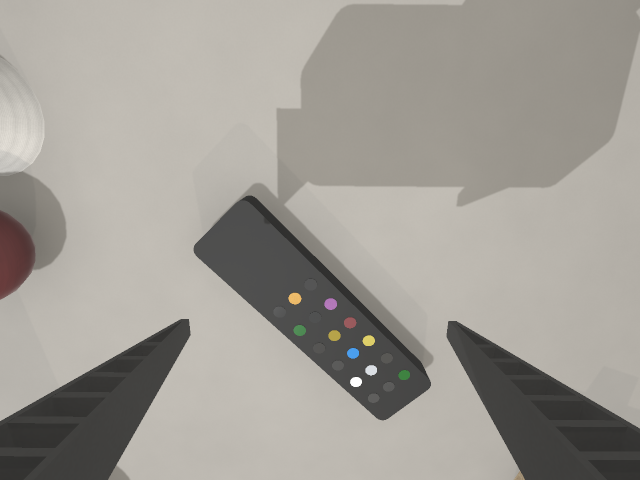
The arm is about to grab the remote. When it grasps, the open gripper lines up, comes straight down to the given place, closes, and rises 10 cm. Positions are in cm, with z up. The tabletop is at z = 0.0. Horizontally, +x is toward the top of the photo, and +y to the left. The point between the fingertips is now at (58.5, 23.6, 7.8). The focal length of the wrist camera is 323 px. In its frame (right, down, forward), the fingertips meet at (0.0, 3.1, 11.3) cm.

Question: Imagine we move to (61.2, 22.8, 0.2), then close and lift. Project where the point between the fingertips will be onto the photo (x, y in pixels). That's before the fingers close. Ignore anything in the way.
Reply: (333, 210)

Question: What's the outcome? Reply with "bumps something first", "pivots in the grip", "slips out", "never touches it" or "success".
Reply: bumps something first

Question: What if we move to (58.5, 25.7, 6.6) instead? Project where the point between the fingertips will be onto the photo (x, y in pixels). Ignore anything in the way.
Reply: (265, 310)

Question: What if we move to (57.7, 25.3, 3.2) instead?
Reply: (284, 290)

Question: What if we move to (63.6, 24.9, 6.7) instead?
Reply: (279, 176)

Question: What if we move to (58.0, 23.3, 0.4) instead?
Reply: (324, 266)
